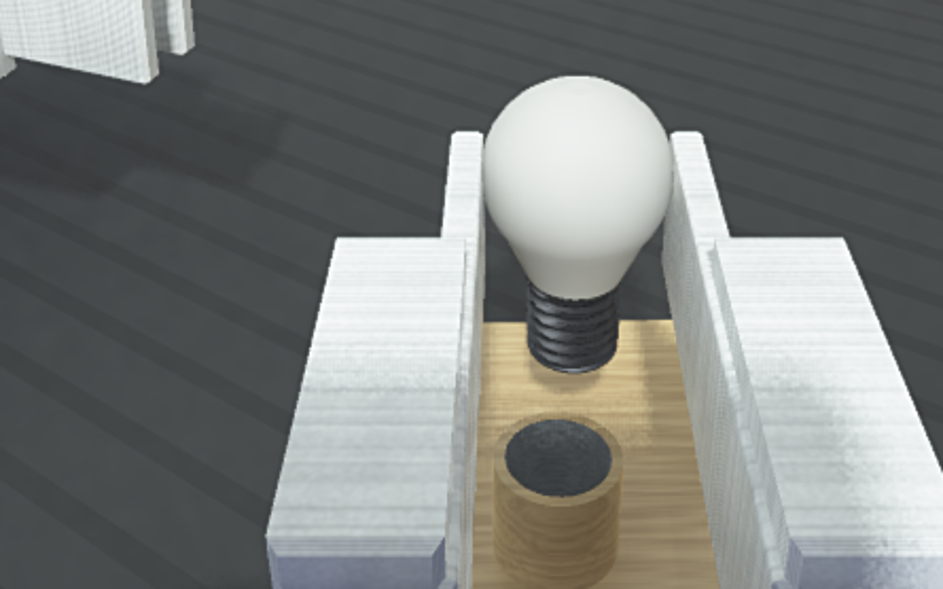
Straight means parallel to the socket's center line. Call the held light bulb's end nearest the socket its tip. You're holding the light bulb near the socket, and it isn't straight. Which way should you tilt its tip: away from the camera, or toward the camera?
toward

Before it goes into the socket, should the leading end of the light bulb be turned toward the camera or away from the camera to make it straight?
toward

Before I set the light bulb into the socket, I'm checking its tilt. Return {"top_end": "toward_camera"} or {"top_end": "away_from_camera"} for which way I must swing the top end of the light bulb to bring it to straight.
{"top_end": "away_from_camera"}

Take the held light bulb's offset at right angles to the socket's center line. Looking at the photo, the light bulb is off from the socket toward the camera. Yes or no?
No

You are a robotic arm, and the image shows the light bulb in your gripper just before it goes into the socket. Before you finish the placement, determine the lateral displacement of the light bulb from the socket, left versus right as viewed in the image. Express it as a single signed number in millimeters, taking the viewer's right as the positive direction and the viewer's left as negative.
+1.4 mm

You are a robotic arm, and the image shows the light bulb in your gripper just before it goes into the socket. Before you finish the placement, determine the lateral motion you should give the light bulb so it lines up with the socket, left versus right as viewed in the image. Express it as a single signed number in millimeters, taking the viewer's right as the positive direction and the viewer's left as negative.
-1.4 mm
